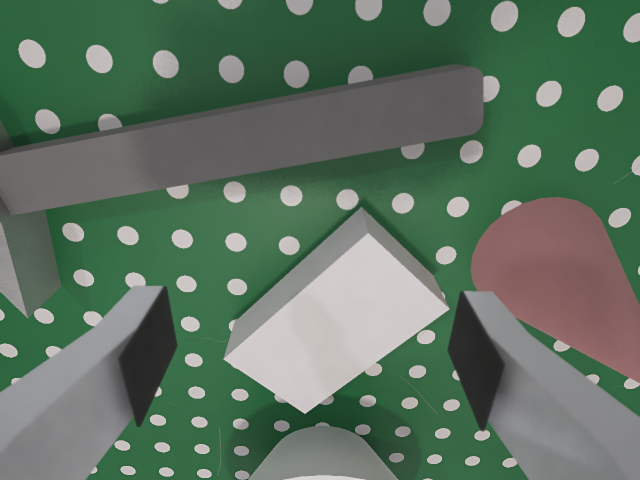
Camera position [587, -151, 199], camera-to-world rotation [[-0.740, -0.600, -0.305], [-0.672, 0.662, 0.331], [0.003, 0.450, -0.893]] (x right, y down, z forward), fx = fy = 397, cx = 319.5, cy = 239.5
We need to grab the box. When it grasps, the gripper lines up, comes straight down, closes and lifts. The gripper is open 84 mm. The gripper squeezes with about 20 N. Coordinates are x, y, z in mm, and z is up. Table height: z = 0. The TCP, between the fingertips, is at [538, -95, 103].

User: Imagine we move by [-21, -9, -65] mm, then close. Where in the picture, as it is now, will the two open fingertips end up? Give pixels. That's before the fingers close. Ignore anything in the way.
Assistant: [271, 240] and [456, 244]

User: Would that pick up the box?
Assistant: No.

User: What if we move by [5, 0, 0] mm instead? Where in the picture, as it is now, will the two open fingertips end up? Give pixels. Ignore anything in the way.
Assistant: [159, 308] and [443, 313]

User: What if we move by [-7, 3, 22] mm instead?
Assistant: [162, 391] and [487, 395]

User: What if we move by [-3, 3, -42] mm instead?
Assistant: [209, 258] and [420, 262]

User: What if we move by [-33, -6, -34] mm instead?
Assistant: [280, 298] and [491, 301]

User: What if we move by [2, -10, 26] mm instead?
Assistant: [153, 358] and [517, 363]

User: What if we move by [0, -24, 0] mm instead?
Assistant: [219, 266] and [519, 271]

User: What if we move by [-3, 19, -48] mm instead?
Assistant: [190, 277] and [388, 281]

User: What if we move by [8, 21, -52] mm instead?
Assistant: [169, 260] and [365, 263]
